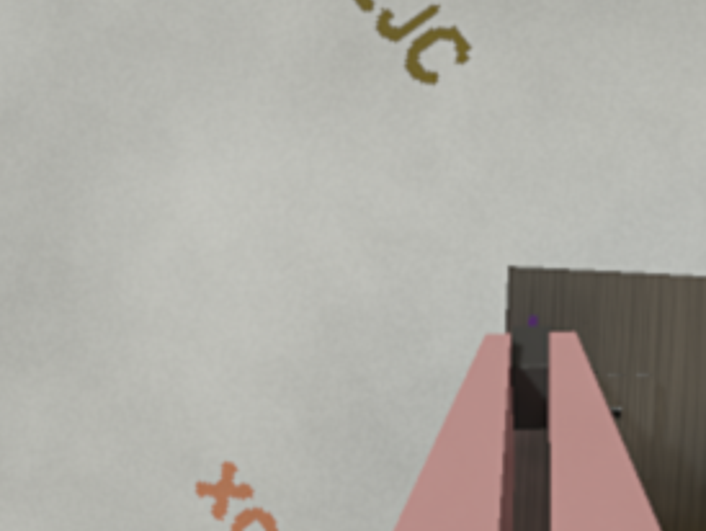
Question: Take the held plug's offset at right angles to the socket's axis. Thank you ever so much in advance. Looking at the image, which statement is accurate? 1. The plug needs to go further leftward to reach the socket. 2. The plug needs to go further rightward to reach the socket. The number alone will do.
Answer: 2
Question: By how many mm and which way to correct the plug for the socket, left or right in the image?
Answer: 11 mm right
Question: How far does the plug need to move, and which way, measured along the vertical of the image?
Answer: 13 mm toward the bottom
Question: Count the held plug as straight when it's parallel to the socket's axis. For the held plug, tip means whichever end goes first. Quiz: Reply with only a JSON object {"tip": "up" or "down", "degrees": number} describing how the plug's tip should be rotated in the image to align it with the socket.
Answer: {"tip": "down", "degrees": 20}
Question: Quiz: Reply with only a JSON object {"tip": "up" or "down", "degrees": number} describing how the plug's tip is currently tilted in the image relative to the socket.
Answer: {"tip": "up", "degrees": 20}
